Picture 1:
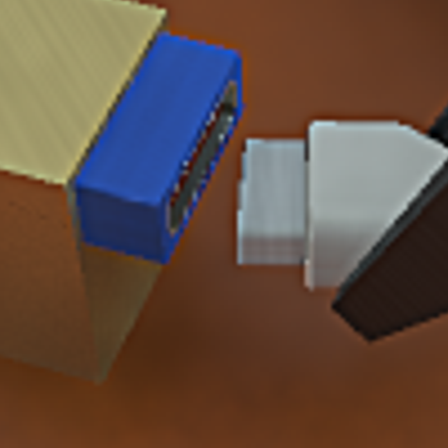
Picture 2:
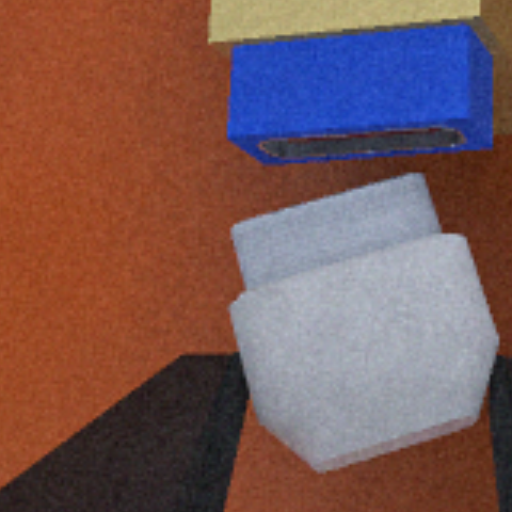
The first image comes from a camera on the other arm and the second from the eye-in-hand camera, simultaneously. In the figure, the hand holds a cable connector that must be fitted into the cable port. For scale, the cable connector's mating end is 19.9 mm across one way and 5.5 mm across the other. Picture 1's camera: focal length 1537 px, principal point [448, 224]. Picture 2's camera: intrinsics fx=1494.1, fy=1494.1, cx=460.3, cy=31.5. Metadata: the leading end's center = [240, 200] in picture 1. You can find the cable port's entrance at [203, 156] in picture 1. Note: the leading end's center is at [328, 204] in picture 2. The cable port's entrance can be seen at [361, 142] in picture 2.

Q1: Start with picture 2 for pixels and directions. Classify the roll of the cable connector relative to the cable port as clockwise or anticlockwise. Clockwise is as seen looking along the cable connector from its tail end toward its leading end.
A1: clockwise
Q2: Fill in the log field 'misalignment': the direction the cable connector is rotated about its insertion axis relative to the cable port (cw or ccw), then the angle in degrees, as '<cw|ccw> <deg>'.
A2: cw 18
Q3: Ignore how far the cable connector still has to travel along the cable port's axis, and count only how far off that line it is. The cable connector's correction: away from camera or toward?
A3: Toward the camera.
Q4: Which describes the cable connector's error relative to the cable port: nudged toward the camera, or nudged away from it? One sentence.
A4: It's nudged away from the camera.
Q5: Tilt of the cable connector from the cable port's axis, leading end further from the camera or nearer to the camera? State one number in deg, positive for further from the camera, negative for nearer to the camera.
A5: +5
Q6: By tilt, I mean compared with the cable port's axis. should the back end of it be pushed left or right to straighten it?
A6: left
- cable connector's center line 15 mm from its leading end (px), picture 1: [374, 204]
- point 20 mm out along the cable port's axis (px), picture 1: [372, 199]
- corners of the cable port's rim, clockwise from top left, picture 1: [233, 77], [235, 111], [171, 238], [167, 204]
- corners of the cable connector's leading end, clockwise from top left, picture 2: [228, 224], [423, 168], [422, 186], [234, 240]
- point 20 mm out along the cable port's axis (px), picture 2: [355, 343]
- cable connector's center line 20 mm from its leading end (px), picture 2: [384, 397]
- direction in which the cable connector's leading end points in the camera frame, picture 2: [-0.30, -0.87, 0.39]
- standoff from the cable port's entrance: 6 mm
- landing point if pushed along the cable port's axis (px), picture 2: [330, 149]
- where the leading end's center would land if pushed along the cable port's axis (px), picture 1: [191, 187]
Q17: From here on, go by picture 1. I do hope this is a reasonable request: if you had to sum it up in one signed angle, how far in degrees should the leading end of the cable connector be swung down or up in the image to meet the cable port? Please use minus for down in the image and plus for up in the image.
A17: +13°
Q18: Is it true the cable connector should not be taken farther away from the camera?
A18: No
